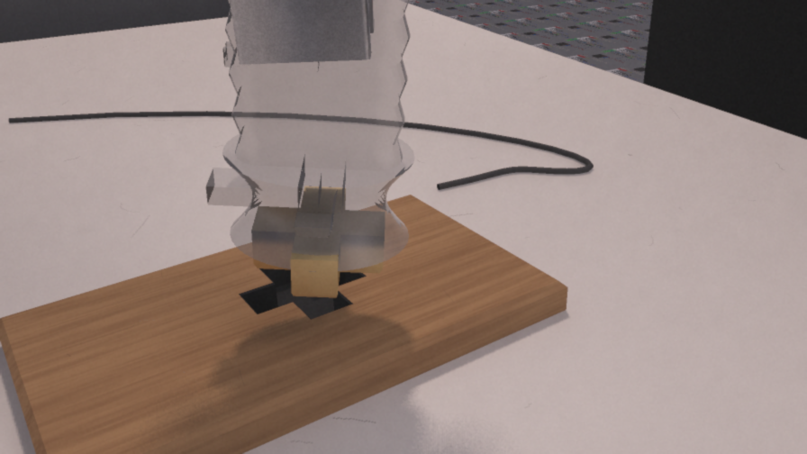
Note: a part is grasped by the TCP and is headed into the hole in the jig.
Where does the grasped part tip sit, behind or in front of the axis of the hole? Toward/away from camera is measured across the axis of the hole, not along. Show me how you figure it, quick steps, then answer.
Tip at (320, 258), hole at (303, 284)
Gap along the axis ≈ 15.6 mm
Pushed straight in, it lands at (325, 315)
Its miss has a component of 32.5 px toward the viewer
Scale that way ≈ 2.12 px/mm
Offset = 32.5 / 2.12 = 15.3 mm
=> in front

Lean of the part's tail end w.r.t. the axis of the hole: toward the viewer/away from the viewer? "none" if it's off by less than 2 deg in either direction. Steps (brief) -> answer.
If it were straight, the part would be seen about 61° from end-on
It's seen about 53° from end-on
Its tail end leans 61 - 53 = 8° toward the viewer, so its tip points away from the viewer
=> toward

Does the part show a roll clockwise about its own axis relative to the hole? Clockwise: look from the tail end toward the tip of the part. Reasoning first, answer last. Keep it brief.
Across its tip, its midline runs from (260, 256) to (379, 261)
Matched to the hole, that would run from (265, 276) to (371, 241)
So it's rolled about 33° clockwise
=> yes

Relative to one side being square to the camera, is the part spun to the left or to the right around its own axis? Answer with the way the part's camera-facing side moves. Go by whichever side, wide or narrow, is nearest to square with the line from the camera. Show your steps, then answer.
Across its tip, its midline runs from (260, 256) to (379, 261)
Square to the camera, that would run from (259, 259) to (379, 257)
So it's rolled about 5° to the left
=> left
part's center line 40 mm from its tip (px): (319, 99)
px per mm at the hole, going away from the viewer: 2.0
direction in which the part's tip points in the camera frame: [-0.06, 0.82, 0.57]
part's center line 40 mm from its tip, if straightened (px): (305, 89)
